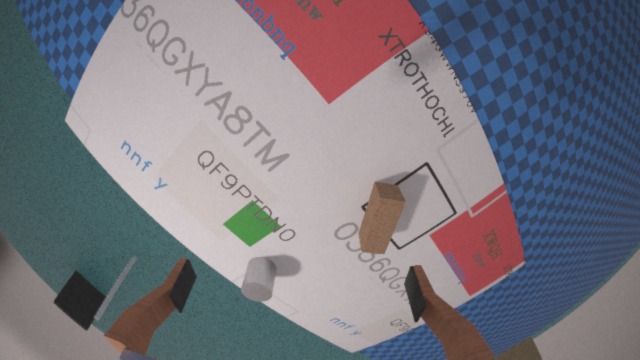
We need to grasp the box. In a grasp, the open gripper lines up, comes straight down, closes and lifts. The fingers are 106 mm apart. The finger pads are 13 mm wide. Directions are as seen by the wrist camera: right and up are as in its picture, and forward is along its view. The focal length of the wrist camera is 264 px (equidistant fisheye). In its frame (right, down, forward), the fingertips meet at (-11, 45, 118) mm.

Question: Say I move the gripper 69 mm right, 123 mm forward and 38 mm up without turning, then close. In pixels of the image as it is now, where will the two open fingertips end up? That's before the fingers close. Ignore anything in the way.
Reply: (325, 187) and (433, 188)

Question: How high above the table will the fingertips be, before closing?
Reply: 9 mm

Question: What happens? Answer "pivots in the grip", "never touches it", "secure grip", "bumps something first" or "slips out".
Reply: secure grip
